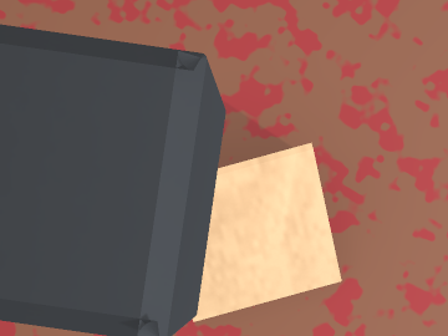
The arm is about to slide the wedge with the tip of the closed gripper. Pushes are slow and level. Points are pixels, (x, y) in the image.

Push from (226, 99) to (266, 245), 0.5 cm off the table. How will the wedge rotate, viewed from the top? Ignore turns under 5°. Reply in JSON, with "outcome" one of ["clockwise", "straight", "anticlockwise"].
{"outcome": "clockwise"}
